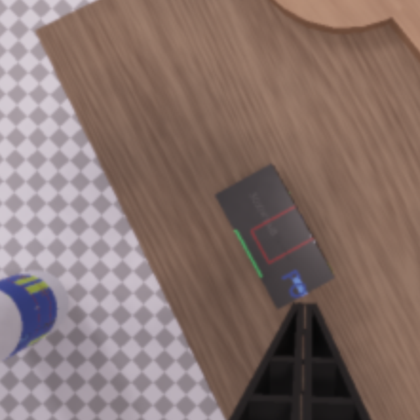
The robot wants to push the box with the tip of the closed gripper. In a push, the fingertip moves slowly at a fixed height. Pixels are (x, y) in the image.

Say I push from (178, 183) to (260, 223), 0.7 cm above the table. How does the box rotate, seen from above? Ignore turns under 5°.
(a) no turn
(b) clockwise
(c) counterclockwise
b
